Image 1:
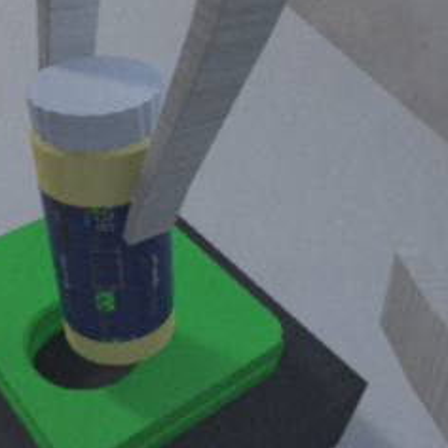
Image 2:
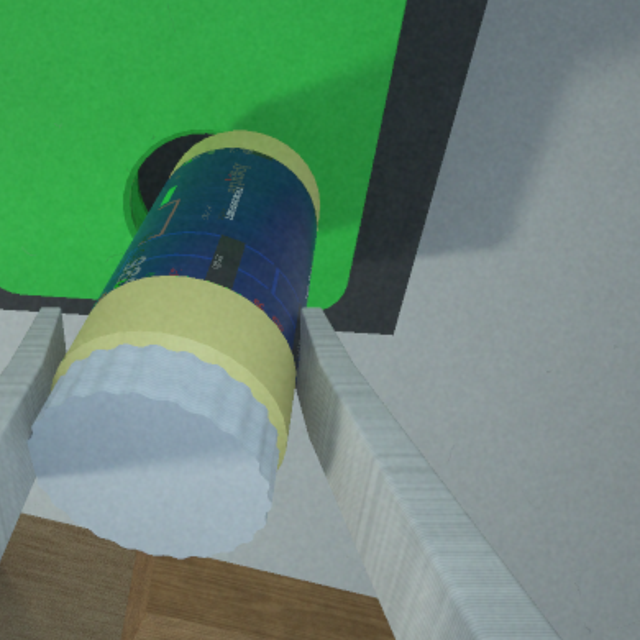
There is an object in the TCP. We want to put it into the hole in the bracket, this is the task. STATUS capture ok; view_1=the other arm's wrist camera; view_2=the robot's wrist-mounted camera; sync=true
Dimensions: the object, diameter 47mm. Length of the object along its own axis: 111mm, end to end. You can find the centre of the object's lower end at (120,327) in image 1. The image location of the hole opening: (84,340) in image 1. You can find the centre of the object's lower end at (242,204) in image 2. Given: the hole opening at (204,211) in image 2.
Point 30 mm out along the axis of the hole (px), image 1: (82,295)
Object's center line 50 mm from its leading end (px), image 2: (211,294)
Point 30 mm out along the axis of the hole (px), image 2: (196,257)
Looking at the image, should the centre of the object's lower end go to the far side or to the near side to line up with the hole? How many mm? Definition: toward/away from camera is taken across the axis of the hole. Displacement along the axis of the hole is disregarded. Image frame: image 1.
Far side, 5.1 mm
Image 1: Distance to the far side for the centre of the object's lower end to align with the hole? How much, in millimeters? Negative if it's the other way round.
+5.1
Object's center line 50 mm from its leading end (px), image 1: (110,234)
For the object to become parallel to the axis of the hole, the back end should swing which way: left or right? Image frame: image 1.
Right
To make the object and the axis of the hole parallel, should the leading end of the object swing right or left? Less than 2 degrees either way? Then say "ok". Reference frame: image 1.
Left
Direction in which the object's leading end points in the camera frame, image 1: [0.03, 0.74, 0.67]
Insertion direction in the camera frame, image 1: [-0.05, 0.67, 0.74]
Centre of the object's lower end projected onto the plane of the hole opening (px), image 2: (244,183)
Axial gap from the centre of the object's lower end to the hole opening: 14.6 mm
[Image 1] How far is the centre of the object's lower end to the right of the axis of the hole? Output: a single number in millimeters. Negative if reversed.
+15.8
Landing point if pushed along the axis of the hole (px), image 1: (120,347)
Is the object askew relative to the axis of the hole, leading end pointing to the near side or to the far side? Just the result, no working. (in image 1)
Near side
